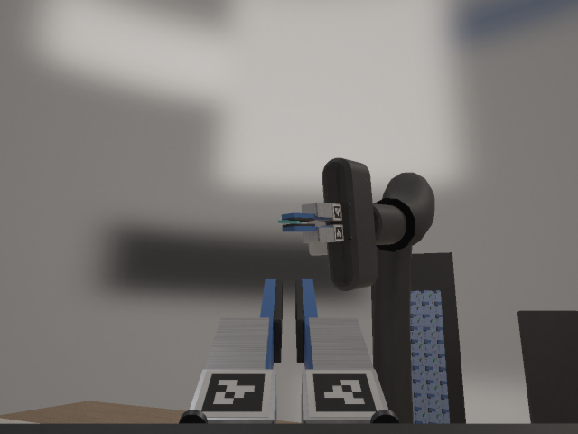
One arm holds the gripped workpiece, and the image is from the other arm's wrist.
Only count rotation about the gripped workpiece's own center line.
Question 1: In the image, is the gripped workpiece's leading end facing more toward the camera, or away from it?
Toward
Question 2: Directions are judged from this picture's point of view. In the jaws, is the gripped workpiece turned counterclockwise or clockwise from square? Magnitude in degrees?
Clockwise, 4 deg
